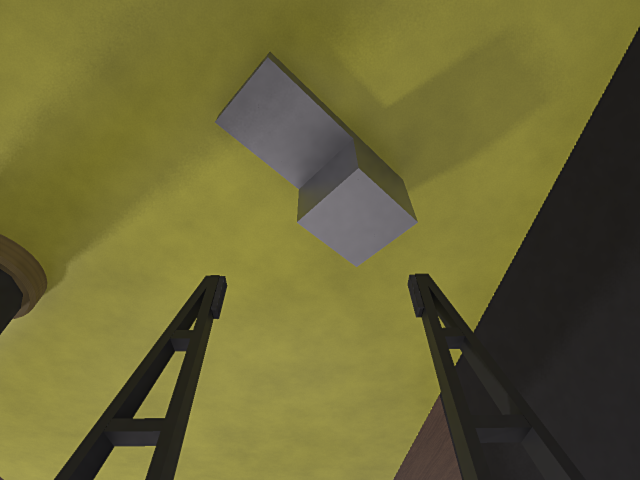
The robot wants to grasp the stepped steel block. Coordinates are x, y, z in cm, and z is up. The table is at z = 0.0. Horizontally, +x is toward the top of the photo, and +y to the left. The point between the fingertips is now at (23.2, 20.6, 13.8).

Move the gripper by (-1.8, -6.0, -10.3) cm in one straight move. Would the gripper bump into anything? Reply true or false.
true

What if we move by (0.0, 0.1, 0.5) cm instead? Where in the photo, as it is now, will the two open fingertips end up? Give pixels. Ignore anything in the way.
(220, 291) and (408, 290)

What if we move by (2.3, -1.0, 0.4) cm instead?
(246, 235) and (455, 233)

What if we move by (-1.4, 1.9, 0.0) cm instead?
(179, 307) and (350, 306)

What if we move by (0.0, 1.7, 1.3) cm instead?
(167, 308) and (363, 307)

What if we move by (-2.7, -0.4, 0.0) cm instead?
(247, 329) and (409, 327)

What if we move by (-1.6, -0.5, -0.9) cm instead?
(248, 294) and (409, 293)

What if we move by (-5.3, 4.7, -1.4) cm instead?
(147, 342) and (284, 340)

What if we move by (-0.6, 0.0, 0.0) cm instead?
(229, 292) and (405, 290)
